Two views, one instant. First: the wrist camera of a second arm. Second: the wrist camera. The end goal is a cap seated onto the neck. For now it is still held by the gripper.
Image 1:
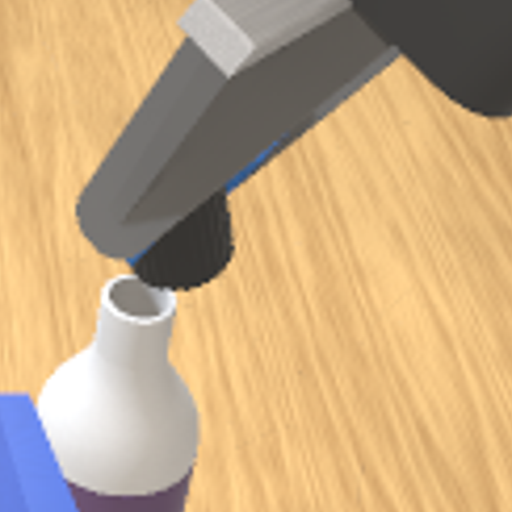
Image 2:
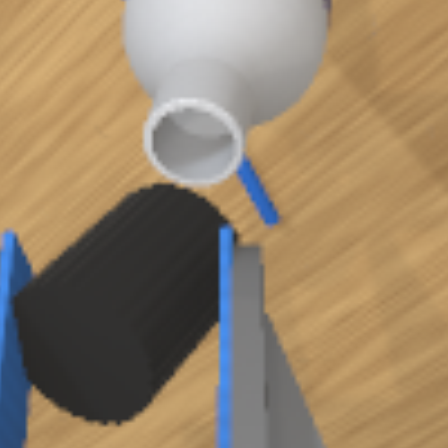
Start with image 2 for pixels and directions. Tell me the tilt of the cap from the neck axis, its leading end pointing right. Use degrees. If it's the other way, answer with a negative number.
+19.7
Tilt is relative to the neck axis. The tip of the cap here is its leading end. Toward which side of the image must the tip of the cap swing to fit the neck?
Left
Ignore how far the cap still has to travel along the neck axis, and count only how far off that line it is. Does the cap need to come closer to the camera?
Yes.
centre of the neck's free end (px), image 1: (139, 297)
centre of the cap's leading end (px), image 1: (179, 248)
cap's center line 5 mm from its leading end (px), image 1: (175, 229)
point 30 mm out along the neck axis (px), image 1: (164, 162)
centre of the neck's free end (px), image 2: (193, 145)
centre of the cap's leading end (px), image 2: (179, 250)
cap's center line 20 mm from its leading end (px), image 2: (90, 342)
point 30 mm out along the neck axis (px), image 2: (151, 295)
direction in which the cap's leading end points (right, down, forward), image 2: [0.41, -0.50, 0.76]
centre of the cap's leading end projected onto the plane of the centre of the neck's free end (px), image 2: (197, 181)
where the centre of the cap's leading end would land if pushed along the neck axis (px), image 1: (166, 312)
